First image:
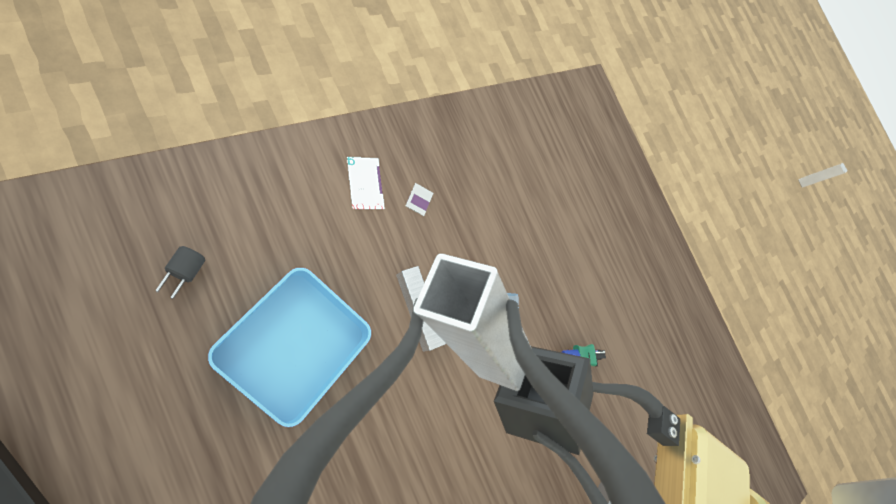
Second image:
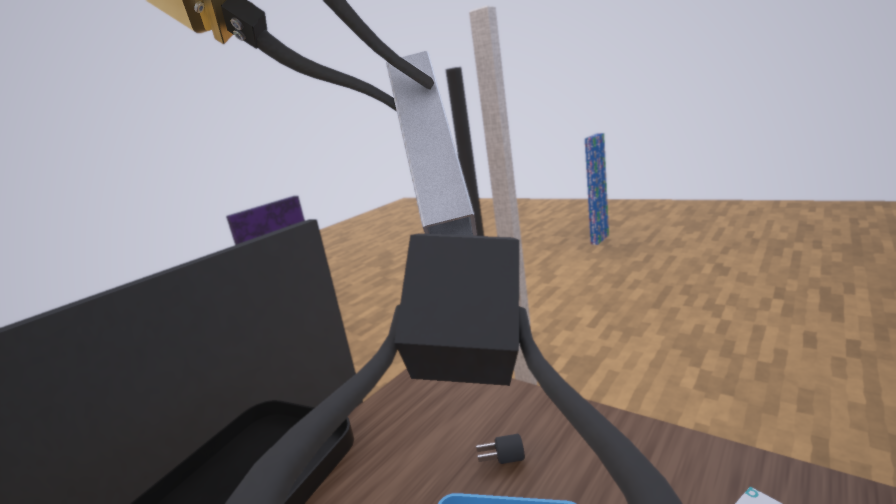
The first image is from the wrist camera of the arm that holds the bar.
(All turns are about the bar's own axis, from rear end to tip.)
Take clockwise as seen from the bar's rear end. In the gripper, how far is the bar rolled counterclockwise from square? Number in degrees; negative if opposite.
-20.2
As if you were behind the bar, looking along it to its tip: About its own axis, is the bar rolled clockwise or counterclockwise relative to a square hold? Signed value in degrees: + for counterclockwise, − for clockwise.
-20.2
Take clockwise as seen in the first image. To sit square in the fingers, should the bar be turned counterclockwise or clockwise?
counterclockwise
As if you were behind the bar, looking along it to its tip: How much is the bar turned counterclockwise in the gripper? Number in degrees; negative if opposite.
-20.2
